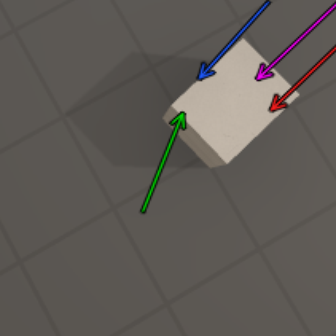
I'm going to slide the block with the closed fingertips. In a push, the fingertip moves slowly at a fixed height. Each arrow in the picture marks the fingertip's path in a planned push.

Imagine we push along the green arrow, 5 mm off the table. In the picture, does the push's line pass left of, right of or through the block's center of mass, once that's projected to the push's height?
Left of it

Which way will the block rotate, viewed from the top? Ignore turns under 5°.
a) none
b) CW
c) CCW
b
